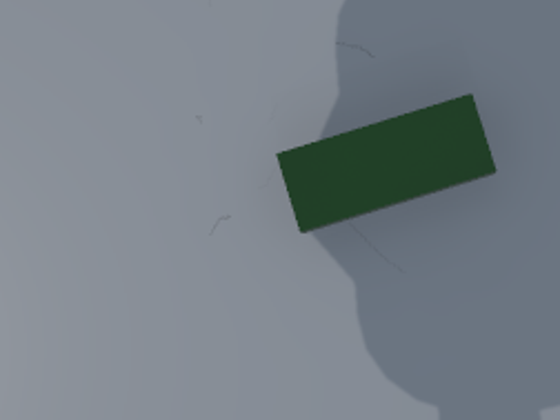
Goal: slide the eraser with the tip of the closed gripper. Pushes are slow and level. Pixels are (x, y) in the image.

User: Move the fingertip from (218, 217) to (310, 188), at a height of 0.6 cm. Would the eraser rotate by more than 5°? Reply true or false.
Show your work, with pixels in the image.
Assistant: In the image, it goes mostly right.
The center of mass is at (386, 164).
The push's line passes through the center of mass.
Pushing right, through the center of mass, slides it with almost no turn.
Answer: false
